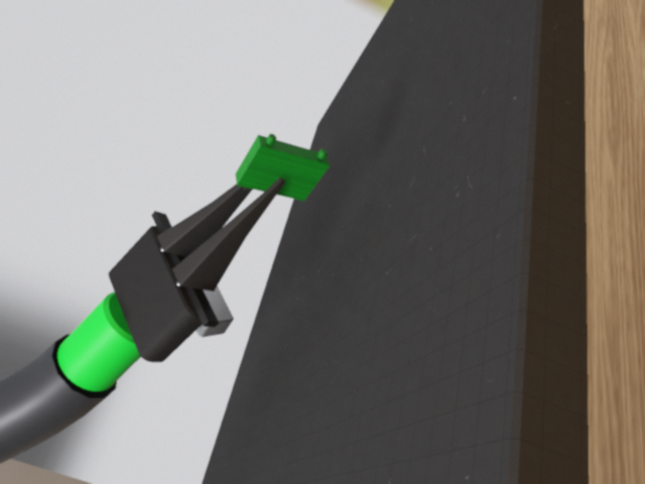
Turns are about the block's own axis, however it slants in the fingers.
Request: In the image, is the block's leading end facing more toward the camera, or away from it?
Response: Toward

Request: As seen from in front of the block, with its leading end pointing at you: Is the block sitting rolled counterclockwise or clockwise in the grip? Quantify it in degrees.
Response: Clockwise, 17 degrees

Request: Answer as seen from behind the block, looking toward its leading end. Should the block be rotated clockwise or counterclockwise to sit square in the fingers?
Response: Clockwise

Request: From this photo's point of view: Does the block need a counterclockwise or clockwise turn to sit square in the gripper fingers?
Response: Counterclockwise
